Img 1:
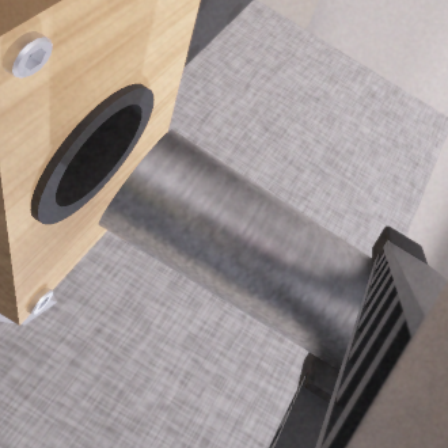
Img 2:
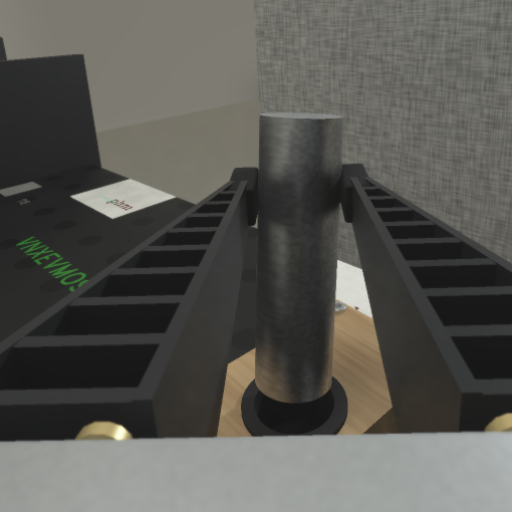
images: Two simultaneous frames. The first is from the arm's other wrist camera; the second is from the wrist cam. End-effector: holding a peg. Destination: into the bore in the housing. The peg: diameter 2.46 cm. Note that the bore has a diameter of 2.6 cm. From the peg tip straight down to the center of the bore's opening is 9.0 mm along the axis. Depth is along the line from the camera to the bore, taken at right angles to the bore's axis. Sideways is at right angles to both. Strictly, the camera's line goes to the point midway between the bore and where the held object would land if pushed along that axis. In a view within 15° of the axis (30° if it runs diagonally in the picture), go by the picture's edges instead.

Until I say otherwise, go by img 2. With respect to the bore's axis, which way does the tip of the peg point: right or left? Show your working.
Tip at x=293, y=378
50 mm back along its center line: x=298, y=227
If it were straight, that would be at x=287, y=235
The difference has a component of 11.3 px right
At about 3.38 px/mm, that's 11.3 / 3.38 = 3.3 mm
Its back end leans asin(3.3 / 50) = 4° that way, so its tip points left
Final answer: left

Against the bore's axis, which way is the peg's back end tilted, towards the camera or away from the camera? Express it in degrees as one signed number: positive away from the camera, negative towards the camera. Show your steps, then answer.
If it were straight, the peg would be seen about 49° from end-on
It's seen about 57° from end-on
Its back end leans 57 - 49 = 8° away from the camera, so its tip points towards the camera
Final answer: 8

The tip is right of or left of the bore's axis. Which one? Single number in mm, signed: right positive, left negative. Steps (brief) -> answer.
Tip at x=293, y=378, bore at x=294, y=401
Gap along the axis ≈ 9.0 mm
Pushed straight in, it lands at x=294, y=400
Its miss has a component of 0.0 px left
Scale that way ≈ 3.08 px/mm
Offset = 0.0 / 3.08 = 0.0 mm
Final answer: 0.0

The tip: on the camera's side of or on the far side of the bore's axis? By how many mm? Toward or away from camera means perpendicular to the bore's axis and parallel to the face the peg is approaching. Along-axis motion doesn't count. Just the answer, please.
far side, 0.1 mm

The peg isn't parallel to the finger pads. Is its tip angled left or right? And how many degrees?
left, 4°
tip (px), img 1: x=137, y=175
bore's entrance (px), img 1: x=102, y=154
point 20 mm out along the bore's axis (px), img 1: x=179, y=201
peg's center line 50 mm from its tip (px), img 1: x=323, y=291
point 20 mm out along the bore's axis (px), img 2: x=292, y=349
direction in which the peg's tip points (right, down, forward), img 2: [-0.03, 0.99, 0.16]
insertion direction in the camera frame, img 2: [0.04, 0.95, 0.30]
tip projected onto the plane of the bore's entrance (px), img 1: x=102, y=154

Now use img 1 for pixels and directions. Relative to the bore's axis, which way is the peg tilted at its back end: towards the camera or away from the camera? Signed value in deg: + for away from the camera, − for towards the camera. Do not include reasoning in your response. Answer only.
9

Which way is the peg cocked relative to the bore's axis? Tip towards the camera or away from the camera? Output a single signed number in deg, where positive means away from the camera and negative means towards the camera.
-9
